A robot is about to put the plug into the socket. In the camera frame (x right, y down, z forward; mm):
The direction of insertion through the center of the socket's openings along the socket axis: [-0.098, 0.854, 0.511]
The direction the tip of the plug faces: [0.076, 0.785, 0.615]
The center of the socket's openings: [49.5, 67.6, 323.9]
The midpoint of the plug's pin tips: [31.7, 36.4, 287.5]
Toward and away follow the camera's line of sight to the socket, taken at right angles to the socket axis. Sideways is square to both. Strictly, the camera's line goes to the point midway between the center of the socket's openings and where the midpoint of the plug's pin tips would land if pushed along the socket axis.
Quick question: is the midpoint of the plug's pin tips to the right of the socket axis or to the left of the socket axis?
Left
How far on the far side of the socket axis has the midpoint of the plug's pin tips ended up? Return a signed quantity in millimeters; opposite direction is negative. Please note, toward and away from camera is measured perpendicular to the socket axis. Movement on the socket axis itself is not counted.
-20
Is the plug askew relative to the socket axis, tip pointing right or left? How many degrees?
Right, 8 deg
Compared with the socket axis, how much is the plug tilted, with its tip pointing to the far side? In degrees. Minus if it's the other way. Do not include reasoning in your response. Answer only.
9
